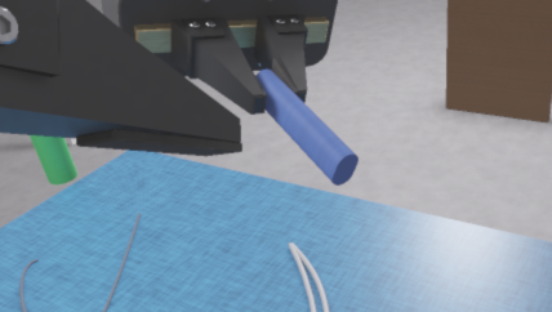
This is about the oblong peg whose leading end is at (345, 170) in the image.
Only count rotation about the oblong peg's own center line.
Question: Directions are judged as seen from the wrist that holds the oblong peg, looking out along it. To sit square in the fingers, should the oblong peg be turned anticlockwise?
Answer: no
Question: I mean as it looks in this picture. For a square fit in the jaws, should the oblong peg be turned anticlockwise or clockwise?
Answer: anticlockwise
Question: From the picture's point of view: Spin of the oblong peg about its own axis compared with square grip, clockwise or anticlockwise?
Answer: clockwise
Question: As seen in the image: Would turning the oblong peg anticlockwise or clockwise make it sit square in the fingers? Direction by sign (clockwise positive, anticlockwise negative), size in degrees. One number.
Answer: -13
